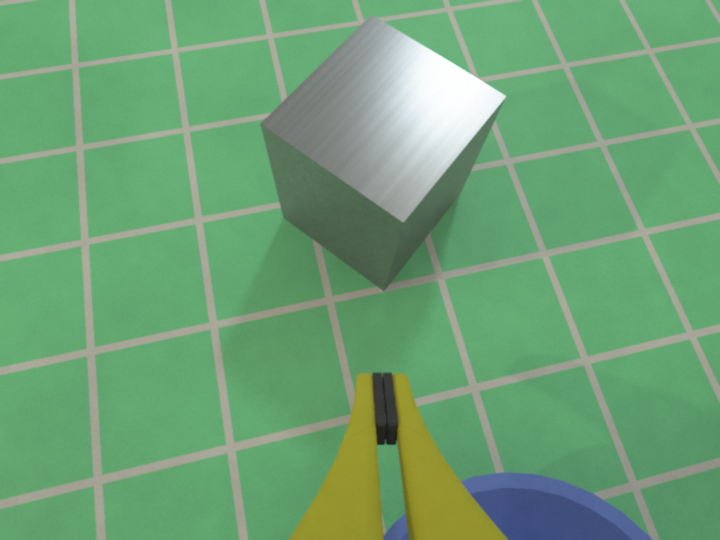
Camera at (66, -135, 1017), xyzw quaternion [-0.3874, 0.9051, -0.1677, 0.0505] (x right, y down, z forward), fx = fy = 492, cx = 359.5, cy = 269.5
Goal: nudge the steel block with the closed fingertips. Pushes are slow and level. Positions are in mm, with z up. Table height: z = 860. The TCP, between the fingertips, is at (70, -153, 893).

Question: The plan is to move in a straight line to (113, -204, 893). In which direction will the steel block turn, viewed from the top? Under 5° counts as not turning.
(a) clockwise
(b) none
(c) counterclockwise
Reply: c

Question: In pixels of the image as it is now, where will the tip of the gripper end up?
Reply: (400, 155)

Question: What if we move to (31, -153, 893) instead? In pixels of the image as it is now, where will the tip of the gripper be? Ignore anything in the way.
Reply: (502, 507)

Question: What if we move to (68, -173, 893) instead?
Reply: (439, 334)

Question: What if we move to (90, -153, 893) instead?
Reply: (328, 326)

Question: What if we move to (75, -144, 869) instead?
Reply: (340, 403)
